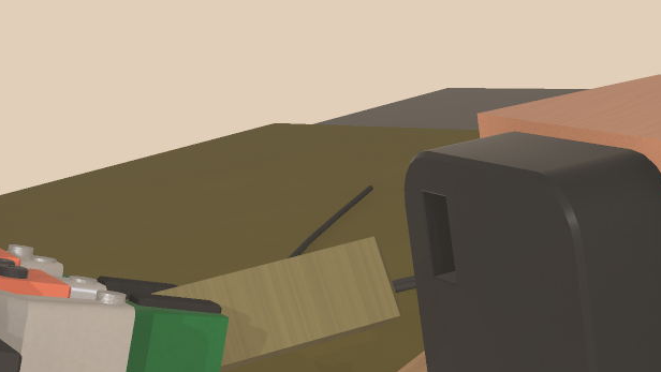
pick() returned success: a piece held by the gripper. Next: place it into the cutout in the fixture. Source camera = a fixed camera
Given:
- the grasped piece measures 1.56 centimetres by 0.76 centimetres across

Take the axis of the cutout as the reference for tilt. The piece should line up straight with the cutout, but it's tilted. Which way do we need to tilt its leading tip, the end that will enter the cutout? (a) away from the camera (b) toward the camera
a

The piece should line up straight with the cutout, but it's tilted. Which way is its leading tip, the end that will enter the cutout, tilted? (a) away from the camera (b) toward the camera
b

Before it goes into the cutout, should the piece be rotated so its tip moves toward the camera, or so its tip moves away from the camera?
It should be rotated so its tip moves away from the camera.

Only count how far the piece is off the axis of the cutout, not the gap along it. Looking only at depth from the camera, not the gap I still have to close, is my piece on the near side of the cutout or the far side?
It's on the near side.

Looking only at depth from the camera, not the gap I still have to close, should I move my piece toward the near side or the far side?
Toward the far side.

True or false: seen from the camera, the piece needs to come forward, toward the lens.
False

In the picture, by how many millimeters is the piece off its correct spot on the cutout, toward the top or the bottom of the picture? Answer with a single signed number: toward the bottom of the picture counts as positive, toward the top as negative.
+5.2 mm

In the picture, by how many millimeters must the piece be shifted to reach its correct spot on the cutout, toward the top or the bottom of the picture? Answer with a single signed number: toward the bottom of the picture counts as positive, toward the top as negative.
-5.2 mm

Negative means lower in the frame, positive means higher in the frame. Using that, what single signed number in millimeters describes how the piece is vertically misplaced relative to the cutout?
-5.2 mm

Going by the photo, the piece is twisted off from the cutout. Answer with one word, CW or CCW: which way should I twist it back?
CW

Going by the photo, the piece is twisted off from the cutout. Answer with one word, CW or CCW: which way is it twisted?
CCW

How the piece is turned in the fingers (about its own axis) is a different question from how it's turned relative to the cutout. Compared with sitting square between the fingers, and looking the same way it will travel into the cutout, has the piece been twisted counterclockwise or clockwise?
counterclockwise

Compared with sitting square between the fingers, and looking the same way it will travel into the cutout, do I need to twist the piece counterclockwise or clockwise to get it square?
clockwise
